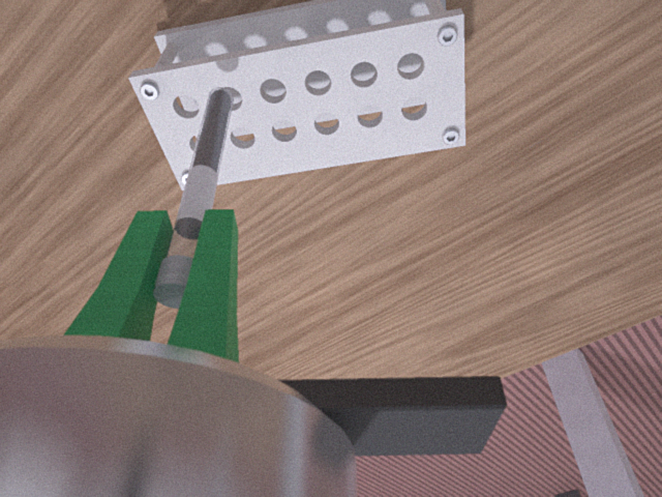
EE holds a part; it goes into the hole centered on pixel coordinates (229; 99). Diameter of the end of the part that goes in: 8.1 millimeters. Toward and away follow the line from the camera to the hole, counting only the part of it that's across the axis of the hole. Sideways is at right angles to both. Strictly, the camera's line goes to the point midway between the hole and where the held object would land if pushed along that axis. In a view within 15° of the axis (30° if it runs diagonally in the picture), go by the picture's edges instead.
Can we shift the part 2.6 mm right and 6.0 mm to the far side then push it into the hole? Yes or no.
No. Swing the part's back end 2° left and 5° to the near side, pivoting on its tip. Then make that move, and slide it straight in.
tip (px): [221, 96]
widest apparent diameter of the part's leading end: 23 px
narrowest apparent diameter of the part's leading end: 19 px
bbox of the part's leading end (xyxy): [210, 86, 232, 106]
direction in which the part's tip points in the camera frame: [-0.01, -0.75, 0.66]
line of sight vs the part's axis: 34°
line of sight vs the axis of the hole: 29°
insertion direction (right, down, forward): [-0.01, -0.68, 0.73]
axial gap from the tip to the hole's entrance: 11.0 mm
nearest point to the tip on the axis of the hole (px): [224, 114]
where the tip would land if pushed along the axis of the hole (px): [226, 81]
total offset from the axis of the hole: 6.5 mm
